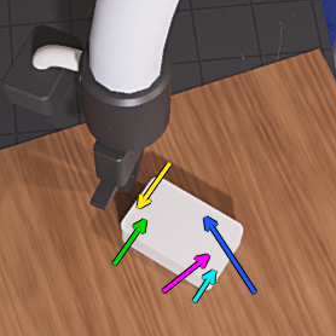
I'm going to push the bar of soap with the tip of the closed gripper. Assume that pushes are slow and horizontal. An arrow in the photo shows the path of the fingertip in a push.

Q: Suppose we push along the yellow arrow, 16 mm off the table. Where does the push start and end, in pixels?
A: From (169, 164) to (139, 206)

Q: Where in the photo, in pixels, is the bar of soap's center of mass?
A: (181, 233)

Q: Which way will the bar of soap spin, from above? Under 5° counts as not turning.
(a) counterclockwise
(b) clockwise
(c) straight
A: a
